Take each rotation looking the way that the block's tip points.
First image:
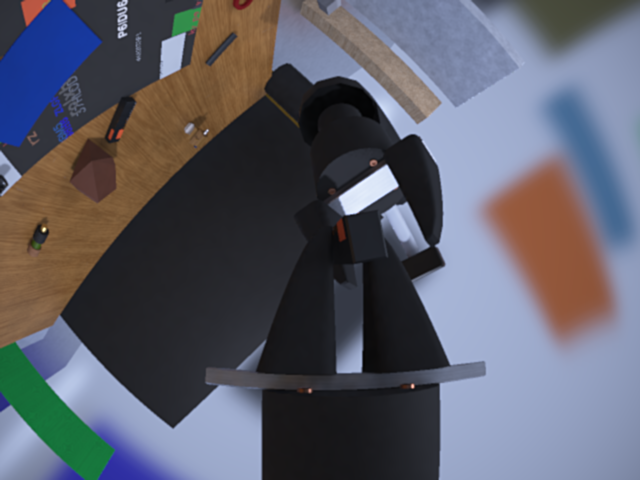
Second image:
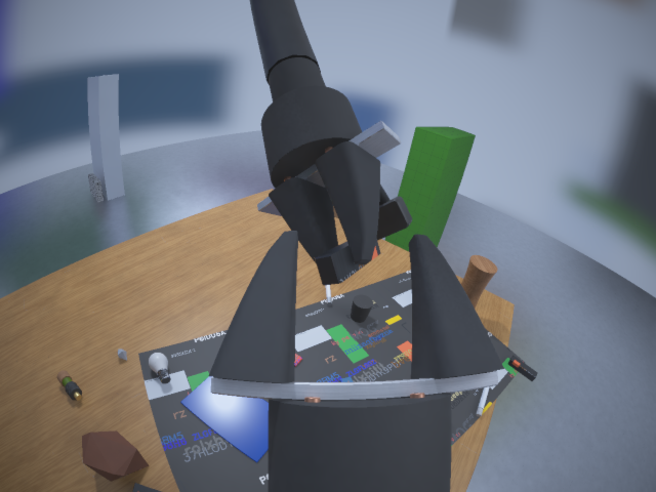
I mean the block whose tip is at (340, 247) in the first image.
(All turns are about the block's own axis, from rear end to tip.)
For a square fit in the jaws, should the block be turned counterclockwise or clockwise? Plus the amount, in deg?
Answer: Clockwise, 12°

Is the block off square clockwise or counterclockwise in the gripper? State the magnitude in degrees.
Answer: Counterclockwise, 12°
